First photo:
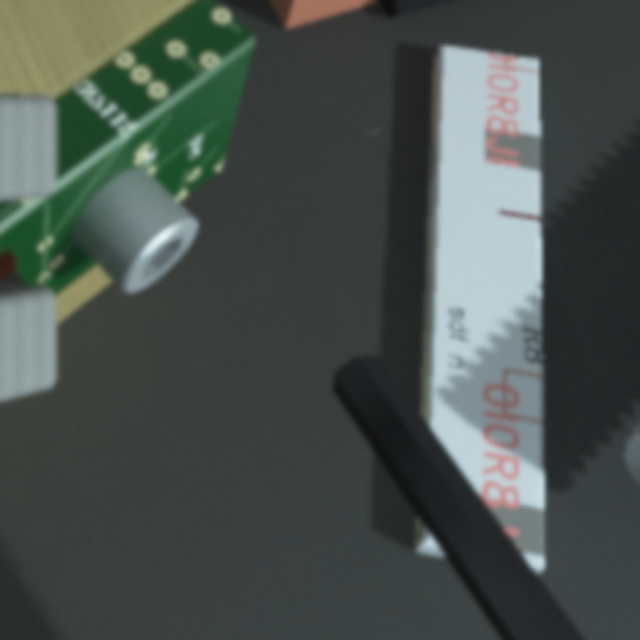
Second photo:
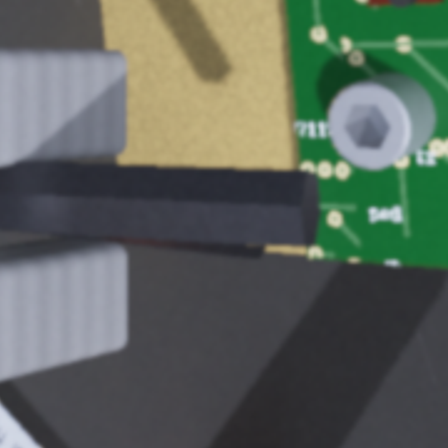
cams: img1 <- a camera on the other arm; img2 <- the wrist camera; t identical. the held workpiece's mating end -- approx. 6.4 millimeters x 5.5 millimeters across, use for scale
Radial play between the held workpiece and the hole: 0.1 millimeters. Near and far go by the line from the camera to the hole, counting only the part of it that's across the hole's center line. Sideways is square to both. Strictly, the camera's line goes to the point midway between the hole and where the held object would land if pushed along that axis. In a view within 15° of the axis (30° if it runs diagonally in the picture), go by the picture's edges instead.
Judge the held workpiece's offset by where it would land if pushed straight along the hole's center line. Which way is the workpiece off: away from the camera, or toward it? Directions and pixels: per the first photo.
away
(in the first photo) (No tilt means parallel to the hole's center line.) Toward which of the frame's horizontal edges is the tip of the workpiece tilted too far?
Toward the top edge
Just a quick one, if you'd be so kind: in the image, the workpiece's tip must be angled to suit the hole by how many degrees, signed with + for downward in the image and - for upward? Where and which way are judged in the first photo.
+10.3°
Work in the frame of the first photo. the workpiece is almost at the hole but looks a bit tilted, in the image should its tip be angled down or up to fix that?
its tip should be angled down.
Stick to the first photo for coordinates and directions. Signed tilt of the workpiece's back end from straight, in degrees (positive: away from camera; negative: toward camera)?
-20.0°
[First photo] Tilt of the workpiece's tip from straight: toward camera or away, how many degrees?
Away, 20.0°
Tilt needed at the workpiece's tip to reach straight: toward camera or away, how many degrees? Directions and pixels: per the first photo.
Toward, 20.0°
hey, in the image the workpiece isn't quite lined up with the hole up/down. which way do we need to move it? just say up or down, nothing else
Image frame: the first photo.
down
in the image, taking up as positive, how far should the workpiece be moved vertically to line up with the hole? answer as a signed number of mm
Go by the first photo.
-6 mm
